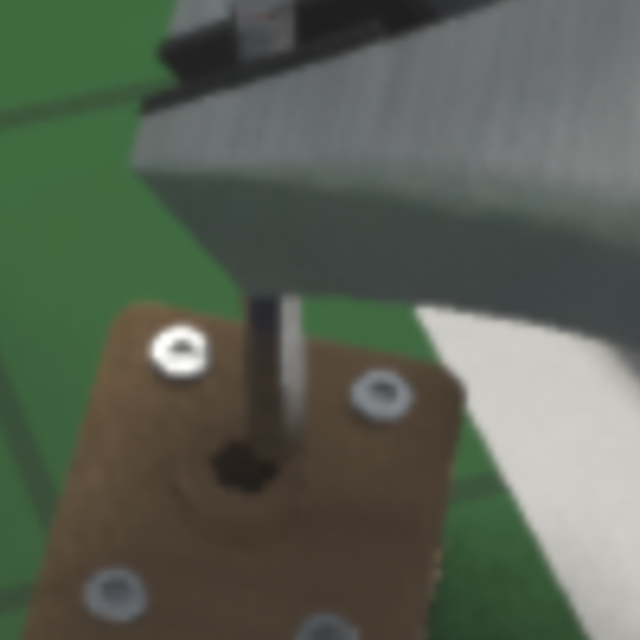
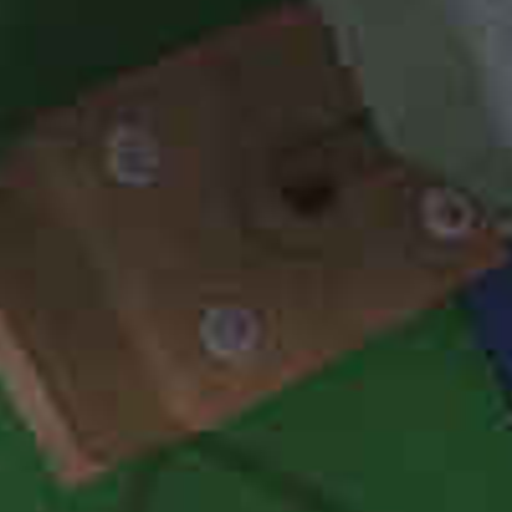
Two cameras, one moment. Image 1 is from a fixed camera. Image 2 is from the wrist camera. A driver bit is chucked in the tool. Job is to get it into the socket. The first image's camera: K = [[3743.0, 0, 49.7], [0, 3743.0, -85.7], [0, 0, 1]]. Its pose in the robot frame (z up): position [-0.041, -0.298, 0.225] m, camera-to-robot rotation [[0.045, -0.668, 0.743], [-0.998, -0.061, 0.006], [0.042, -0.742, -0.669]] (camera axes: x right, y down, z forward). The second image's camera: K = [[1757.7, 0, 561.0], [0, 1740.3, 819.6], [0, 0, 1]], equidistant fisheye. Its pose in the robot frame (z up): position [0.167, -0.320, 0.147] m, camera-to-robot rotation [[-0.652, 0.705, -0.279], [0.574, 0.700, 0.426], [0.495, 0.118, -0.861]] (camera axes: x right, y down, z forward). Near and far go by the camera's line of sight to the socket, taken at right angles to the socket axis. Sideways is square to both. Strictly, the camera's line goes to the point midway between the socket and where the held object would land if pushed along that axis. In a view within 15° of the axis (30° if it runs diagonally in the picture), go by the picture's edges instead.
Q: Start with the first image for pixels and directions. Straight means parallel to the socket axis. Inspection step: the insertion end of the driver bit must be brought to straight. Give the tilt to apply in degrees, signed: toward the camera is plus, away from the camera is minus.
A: -2°
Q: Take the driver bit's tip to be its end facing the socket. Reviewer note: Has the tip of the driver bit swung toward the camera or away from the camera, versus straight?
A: The tip has swung 2° toward the camera.
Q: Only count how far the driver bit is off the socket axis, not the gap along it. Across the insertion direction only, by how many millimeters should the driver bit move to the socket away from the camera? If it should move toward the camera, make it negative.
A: -1 mm
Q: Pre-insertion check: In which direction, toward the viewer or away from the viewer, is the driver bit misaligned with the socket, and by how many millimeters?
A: Away from the viewer, 1 mm
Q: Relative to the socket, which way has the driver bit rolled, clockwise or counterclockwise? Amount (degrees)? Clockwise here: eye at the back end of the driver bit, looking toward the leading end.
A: 0°
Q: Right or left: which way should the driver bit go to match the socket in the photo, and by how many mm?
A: Left, 2 mm
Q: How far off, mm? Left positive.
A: -2 mm
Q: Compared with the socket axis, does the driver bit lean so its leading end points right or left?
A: right
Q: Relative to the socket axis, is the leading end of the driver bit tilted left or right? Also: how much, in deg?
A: 5° right
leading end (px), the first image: [276, 442]
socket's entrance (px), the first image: [243, 464]
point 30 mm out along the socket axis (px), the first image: [273, 171]
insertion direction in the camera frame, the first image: [-0.02, 0.68, 0.73]
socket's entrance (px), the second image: [312, 187]
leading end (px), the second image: [292, 167]
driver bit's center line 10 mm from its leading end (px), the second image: [366, 141]
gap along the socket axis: 1 mm
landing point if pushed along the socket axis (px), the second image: [284, 172]
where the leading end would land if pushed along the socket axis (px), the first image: [275, 454]
